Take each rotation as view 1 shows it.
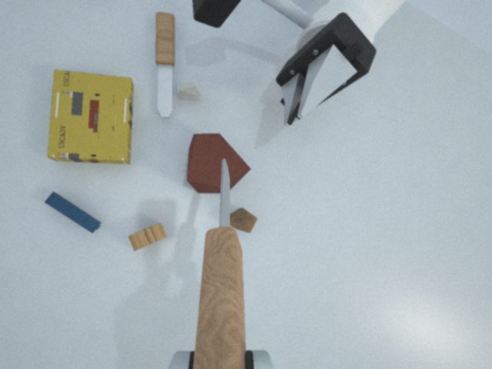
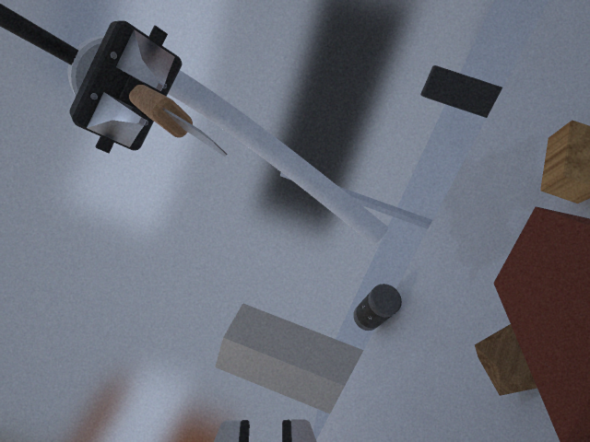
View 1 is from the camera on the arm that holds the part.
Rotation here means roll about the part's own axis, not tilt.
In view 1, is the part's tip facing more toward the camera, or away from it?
Away
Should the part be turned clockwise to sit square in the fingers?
Yes
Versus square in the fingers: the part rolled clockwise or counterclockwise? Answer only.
Counterclockwise
